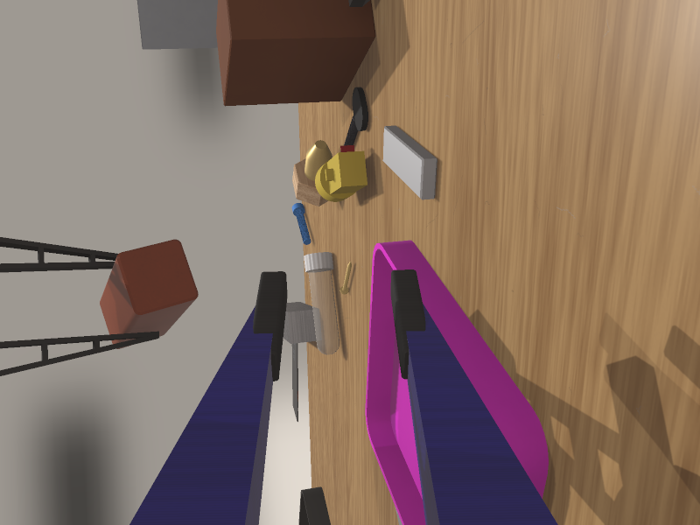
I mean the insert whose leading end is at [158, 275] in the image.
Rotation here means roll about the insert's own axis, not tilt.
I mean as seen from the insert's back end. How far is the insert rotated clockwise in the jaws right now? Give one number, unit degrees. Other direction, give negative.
13.3
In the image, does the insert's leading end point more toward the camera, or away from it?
toward
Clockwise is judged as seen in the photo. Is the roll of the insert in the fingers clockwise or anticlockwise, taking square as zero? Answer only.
anticlockwise
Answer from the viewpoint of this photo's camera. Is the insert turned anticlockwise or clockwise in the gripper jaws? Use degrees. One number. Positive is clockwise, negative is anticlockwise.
-13.3
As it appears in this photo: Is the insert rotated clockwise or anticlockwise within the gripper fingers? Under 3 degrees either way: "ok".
anticlockwise
